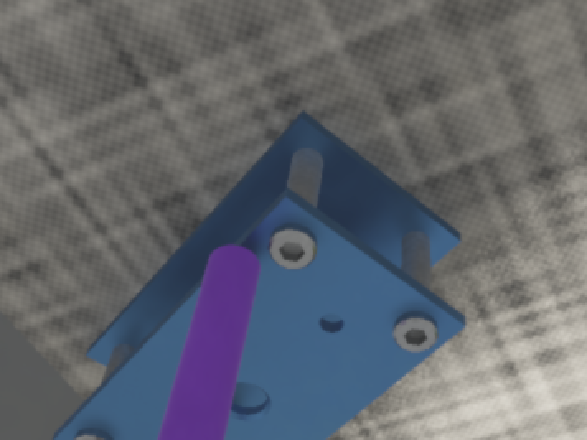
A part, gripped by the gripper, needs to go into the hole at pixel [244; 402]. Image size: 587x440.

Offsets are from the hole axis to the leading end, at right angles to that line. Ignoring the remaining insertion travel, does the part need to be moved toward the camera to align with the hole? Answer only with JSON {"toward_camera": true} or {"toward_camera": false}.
{"toward_camera": false}
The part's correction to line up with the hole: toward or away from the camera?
Away
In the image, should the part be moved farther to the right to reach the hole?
Yes
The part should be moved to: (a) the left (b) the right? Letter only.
b
